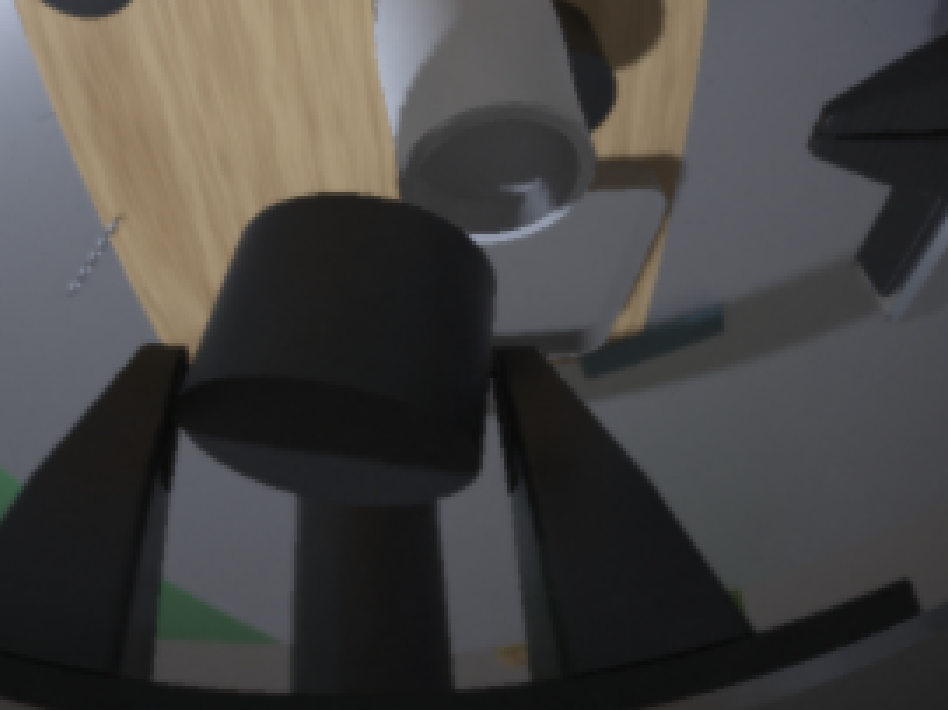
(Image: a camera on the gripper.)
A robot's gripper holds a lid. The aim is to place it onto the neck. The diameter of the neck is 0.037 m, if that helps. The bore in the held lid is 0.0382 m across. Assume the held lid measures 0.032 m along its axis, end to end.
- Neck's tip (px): (499, 181)
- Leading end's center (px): (364, 278)
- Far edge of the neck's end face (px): (501, 241)
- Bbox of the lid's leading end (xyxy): [237, 190, 496, 347]
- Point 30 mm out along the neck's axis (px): (527, 312)
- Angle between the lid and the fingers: 11 degrees
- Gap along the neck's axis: 21.7 mm
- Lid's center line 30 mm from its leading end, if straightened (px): (369, 443)
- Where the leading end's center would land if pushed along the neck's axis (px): (362, 185)

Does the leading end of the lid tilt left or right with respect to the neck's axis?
Right

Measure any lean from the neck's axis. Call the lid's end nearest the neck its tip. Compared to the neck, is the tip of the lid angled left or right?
Right.

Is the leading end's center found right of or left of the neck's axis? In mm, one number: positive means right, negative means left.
-24.6

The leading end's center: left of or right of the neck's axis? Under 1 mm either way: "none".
Left

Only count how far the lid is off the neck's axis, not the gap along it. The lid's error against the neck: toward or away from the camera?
Toward
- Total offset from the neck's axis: 24.9 mm
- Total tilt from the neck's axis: 11 degrees
